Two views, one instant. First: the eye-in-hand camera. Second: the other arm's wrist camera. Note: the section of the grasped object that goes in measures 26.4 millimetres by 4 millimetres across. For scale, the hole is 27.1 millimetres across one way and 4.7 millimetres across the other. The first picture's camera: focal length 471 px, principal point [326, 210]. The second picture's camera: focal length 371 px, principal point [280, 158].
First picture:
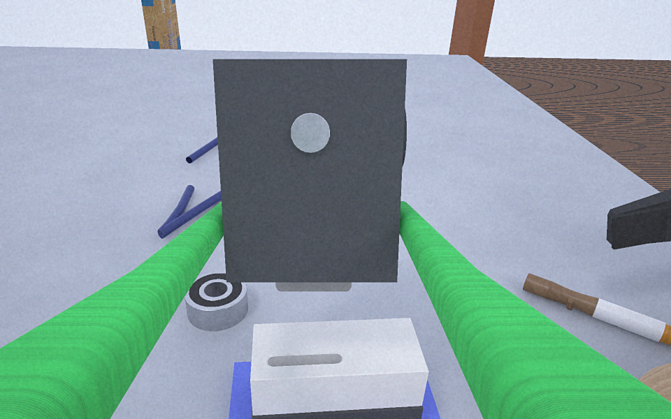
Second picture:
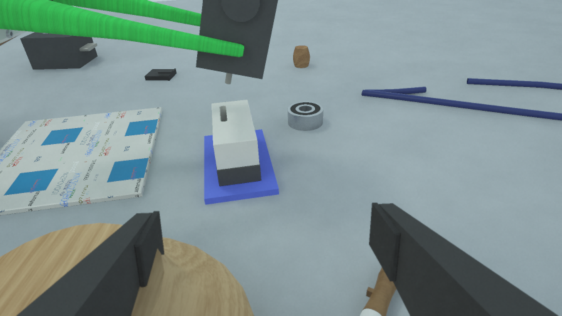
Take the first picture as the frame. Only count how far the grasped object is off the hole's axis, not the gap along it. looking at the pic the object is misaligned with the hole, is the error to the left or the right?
to the right
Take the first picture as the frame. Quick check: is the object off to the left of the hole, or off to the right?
It's off to the right.
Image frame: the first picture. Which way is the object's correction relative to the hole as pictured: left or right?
Left
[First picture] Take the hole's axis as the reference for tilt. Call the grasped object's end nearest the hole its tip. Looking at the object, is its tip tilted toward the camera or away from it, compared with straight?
toward
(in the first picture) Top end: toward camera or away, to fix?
toward
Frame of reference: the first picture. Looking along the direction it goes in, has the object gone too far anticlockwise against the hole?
No
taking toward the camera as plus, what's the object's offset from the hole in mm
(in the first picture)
-6.8 mm
